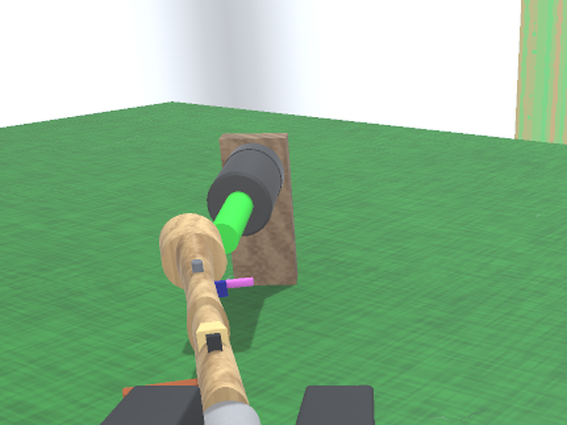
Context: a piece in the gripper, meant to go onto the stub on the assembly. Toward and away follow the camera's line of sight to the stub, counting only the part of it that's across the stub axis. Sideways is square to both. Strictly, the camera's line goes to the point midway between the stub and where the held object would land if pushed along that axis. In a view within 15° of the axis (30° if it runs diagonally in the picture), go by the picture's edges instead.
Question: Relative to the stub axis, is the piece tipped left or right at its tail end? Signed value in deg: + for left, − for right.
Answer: -15
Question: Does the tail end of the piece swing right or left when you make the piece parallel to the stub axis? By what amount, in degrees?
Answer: left, 15 degrees
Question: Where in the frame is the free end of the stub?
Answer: (222, 238)
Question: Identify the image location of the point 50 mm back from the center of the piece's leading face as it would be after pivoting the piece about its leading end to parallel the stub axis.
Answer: (122, 354)
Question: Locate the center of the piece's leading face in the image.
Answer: (190, 241)
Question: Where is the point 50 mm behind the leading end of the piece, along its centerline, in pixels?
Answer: (221, 393)
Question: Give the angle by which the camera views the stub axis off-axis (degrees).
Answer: 18 degrees
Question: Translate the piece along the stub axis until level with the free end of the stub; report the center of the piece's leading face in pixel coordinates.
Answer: (191, 239)
